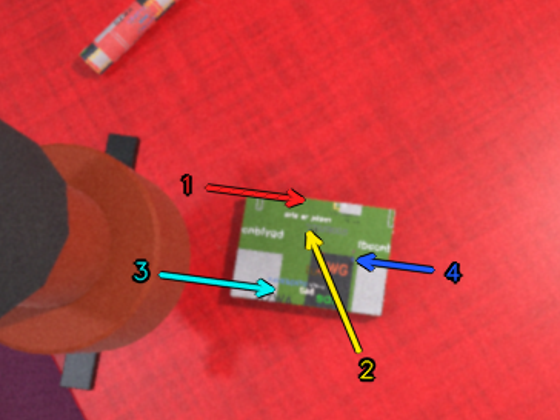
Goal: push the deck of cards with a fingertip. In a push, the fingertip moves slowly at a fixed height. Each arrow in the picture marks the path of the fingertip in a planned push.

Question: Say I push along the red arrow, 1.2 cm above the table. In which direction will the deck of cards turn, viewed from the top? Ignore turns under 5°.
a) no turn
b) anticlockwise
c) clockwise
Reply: c
